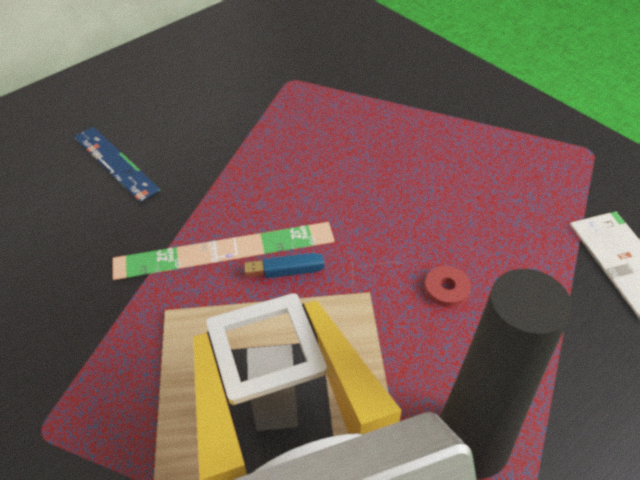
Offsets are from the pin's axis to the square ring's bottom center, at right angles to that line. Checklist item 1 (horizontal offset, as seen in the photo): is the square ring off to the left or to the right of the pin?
Left

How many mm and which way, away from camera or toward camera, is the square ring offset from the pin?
8 mm away from the camera.

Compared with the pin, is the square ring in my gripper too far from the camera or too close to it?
It's too far from the camera.

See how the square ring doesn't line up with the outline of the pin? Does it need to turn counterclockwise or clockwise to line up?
clockwise

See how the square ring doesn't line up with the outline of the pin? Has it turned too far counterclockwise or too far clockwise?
counterclockwise

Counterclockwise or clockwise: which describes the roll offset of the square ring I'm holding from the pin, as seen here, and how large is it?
Counterclockwise, 14°.
